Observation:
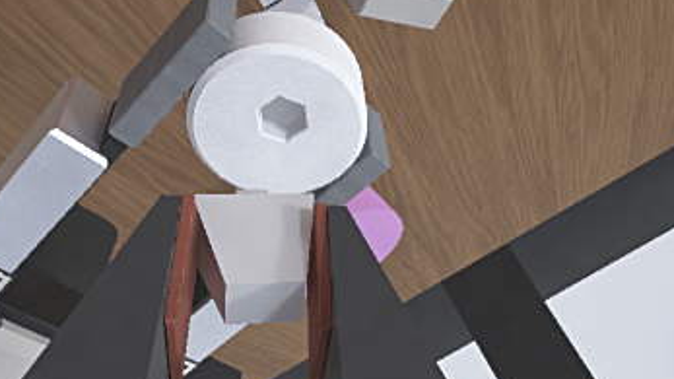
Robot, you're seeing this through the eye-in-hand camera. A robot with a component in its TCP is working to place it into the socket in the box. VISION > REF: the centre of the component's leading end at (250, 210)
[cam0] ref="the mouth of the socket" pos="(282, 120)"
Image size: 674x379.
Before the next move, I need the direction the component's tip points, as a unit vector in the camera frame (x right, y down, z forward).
[-0.20, -0.59, 0.78]

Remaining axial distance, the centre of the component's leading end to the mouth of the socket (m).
0.0286 m

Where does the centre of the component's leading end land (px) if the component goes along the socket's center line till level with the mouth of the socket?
(254, 126)

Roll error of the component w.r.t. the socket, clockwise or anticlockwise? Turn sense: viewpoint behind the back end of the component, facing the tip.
Anticlockwise

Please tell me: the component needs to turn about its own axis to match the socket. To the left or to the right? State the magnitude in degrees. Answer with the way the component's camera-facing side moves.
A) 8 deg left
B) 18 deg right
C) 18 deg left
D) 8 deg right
B

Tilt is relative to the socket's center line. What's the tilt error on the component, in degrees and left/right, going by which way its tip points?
7° left

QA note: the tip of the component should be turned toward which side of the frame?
Right

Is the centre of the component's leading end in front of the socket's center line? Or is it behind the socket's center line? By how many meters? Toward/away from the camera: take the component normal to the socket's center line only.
Behind, 0.0021 m

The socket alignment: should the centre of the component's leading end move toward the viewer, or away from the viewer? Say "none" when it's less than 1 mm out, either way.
Toward

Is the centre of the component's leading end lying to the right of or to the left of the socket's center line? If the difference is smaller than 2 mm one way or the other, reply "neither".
Left

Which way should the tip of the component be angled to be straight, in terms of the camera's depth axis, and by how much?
Toward the camera, 9°

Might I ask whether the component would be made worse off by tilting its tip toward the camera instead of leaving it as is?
No
